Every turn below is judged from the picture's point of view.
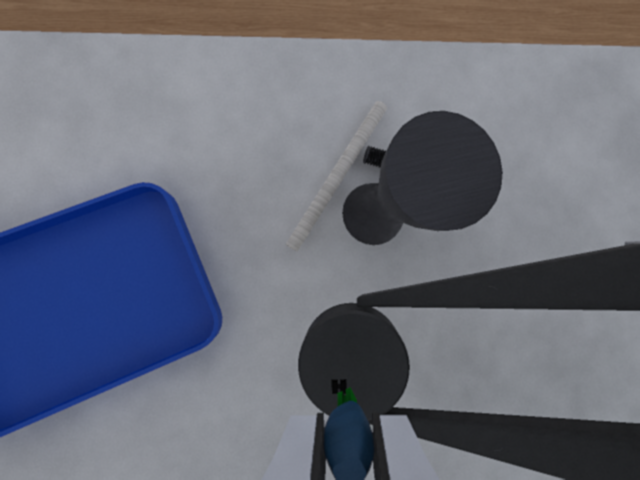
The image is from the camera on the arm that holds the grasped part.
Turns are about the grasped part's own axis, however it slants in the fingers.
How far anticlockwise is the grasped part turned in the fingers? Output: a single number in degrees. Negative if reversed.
25
